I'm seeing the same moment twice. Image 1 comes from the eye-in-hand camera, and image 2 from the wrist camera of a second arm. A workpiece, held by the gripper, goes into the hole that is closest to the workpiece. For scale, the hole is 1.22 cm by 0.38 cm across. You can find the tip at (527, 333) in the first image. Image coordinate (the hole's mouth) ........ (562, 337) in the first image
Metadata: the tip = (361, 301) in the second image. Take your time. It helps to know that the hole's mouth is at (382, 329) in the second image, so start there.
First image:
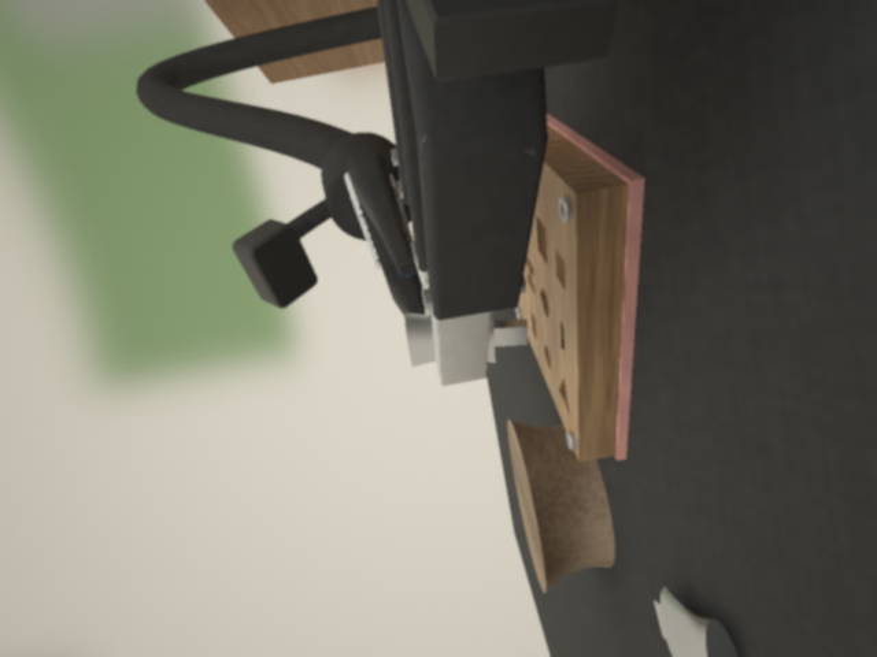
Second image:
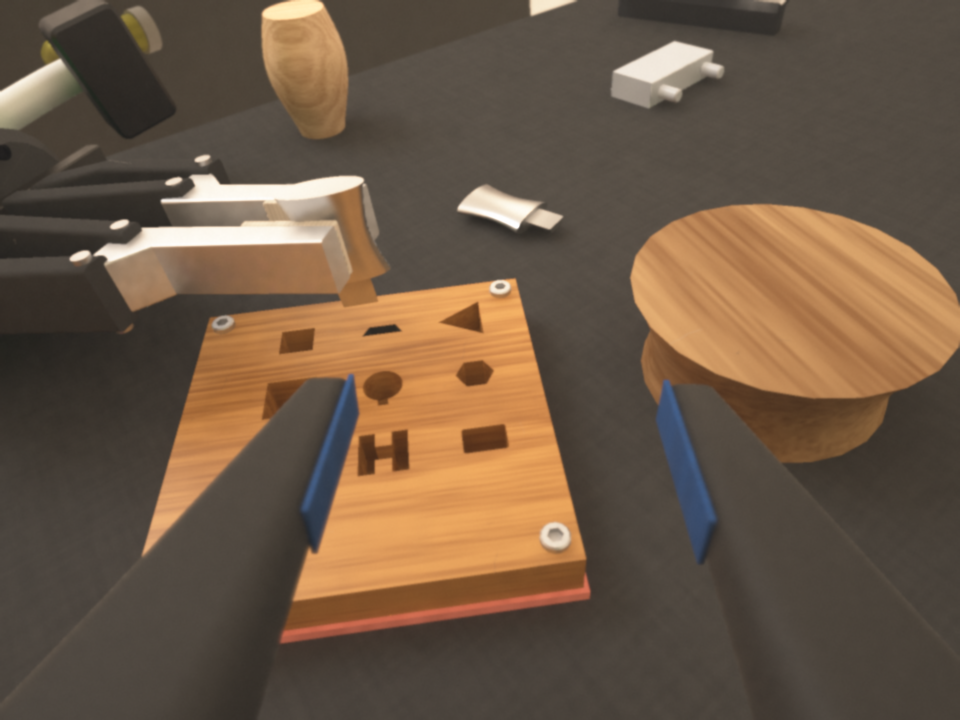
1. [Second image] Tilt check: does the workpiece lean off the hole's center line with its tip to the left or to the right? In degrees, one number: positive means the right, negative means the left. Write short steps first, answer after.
Tip at (361, 301)
30 mm back along its center line: (329, 218)
If it were straight, that would be at (337, 210)
The difference has a component of 9.8 px to the left
At about 4.02 px/mm, that's 9.8 / 4.02 = 2.4 mm
Its rear end leans asin(2.4 / 30) = 5° that way, so its tip points to the right
Final answer: 5

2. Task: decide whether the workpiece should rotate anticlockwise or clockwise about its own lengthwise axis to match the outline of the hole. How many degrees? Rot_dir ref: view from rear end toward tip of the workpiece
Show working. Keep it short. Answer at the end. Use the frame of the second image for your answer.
Across its tip, its midline runs from (345, 304) to (377, 299)
Matched to the hole, that would run from (345, 304) to (377, 298)
So it's rolled about 1° clockwise
Final answer: 1 deg anticlockwise

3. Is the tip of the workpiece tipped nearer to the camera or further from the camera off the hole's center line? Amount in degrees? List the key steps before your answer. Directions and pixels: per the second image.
If it were straight, the workpiece would be seen about 52° from end-on
It's seen about 47° from end-on
Its rear end leans 52 - 47 = 5° nearer to the camera, so its tip points further from the camera
Final answer: 5 deg further

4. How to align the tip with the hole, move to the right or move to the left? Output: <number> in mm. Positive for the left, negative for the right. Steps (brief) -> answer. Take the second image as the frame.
Tip at (361, 301), hole at (382, 329)
Gap along the axis ≈ 11.6 mm
Pushed straight in, it lands at (369, 331)
Its miss has a component of 13.2 px to the left
Scale that way ≈ 3.38 px/mm
Offset = 13.2 / 3.38 = 3.9 mm
Final answer: -3.9
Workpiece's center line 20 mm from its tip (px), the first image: (466, 337)
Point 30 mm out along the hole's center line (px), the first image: (473, 352)
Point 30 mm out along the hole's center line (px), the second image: (362, 246)
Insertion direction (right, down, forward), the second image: [0.07, 0.71, 0.70]
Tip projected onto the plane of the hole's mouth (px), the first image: (562, 327)

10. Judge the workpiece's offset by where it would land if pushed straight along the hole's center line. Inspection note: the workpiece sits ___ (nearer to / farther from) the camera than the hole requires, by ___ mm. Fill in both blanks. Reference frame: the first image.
Nearer to, 2.2 mm

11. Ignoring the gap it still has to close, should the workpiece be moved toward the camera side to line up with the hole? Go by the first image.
No

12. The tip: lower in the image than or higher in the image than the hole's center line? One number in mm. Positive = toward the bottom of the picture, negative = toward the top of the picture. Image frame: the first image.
-3.2

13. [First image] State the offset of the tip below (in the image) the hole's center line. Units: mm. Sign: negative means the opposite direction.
-3.2

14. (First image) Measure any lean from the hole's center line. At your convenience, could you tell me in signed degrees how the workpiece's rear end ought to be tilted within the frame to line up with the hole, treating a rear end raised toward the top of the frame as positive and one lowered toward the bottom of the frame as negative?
-7°

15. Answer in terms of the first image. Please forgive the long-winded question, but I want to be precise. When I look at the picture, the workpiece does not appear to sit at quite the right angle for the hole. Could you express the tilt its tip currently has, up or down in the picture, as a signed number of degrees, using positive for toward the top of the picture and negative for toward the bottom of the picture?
-7°
